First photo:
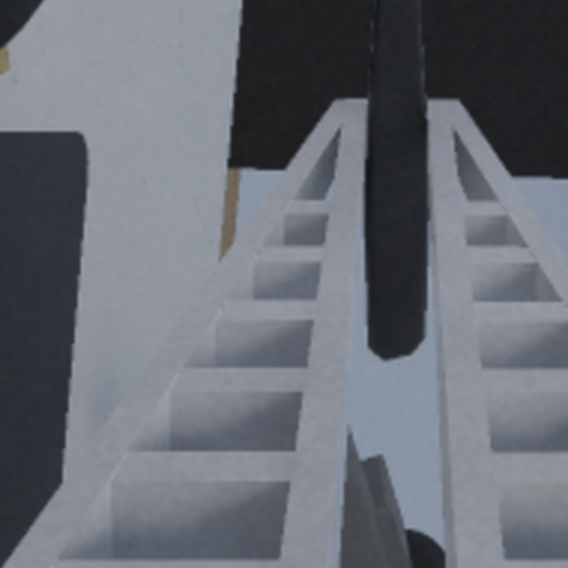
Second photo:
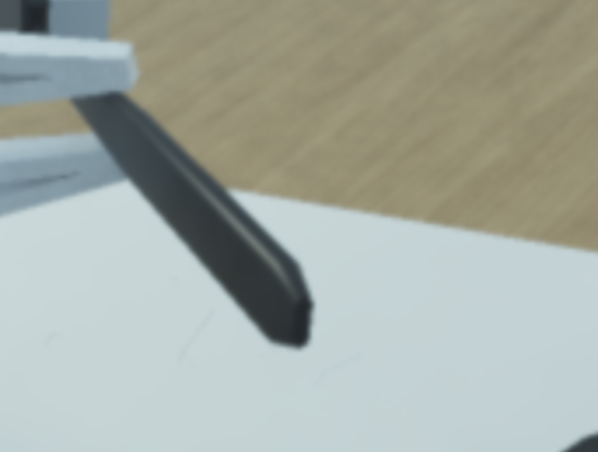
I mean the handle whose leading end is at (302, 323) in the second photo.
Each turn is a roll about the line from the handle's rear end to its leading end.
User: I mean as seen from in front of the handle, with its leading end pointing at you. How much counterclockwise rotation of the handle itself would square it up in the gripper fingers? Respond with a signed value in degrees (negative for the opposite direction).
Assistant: 14

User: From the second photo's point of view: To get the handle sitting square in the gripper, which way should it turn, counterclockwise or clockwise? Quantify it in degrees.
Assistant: 14 degrees counterclockwise

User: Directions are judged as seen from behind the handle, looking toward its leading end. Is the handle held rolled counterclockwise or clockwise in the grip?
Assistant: Counterclockwise

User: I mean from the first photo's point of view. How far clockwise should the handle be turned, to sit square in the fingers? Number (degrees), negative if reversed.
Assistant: 14
